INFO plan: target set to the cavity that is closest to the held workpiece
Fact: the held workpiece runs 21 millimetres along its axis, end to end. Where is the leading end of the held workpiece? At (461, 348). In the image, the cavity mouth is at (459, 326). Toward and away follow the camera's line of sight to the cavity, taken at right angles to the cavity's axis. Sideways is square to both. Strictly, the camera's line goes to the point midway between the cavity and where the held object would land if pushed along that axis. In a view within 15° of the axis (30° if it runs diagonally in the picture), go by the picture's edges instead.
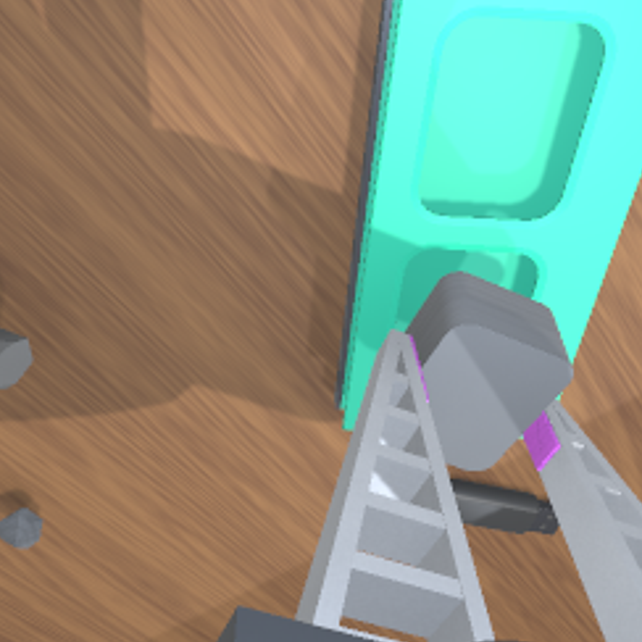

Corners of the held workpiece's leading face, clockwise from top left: (448, 264), (562, 311), (472, 418), (372, 380)
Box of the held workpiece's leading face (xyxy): [372, 264, 562, 418]
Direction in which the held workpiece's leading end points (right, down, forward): [0.10, -0.64, 0.76]
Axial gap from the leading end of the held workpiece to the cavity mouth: 11 mm
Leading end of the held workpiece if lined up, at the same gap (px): (468, 348)
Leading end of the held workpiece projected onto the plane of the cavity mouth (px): (453, 326)
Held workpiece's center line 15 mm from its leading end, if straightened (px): (474, 383)
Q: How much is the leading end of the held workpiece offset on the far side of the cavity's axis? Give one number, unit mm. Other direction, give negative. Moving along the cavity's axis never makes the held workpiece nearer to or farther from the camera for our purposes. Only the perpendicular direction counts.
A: -1
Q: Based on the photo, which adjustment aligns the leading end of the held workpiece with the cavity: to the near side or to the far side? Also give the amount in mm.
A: Far side, 1 mm
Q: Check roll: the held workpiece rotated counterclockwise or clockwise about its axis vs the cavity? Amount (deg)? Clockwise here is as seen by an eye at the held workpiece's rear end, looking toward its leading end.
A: Clockwise, 19°
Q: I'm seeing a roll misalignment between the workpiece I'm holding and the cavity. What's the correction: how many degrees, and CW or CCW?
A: 19° CCW
